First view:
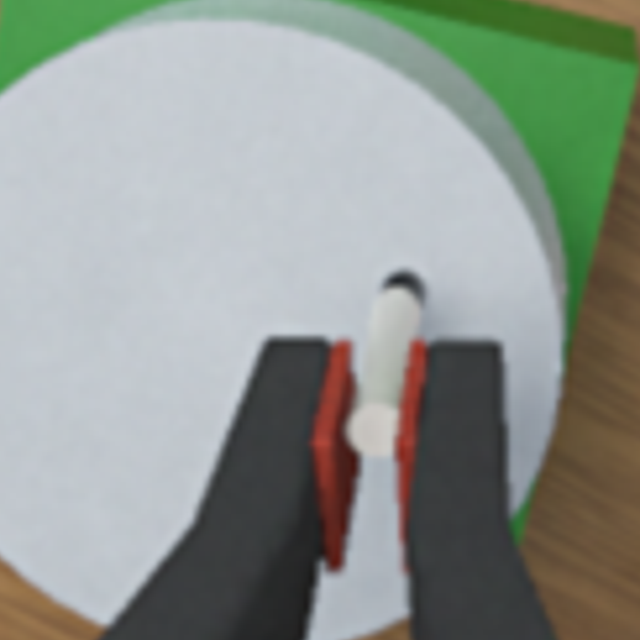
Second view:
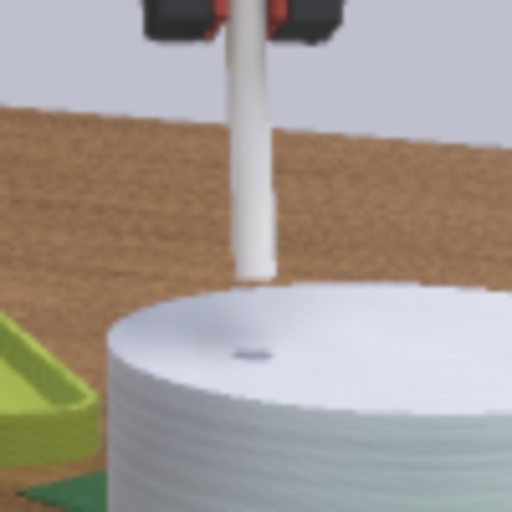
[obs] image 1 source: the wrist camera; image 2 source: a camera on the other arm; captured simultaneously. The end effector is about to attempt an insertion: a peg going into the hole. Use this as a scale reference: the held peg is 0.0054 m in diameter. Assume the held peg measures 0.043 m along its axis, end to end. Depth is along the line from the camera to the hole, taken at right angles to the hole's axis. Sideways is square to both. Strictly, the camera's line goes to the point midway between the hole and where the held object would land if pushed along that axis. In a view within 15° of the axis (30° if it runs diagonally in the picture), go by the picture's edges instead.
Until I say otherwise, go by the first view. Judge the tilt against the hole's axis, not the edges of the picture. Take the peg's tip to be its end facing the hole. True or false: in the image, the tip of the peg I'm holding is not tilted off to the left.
False
